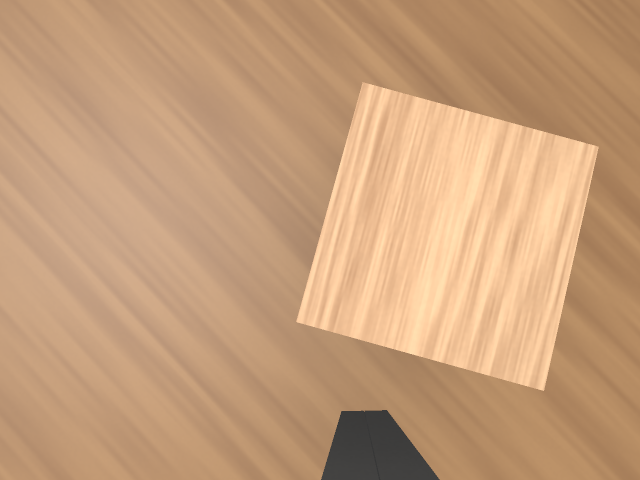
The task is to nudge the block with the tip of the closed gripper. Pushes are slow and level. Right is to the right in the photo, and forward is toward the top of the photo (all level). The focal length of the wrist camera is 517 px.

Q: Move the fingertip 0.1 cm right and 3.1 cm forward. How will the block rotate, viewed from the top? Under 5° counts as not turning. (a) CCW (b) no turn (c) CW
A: c

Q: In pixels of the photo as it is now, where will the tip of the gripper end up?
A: [368, 286]

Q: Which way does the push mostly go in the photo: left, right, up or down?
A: up

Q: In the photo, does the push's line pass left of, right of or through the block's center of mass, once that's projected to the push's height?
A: Left of it
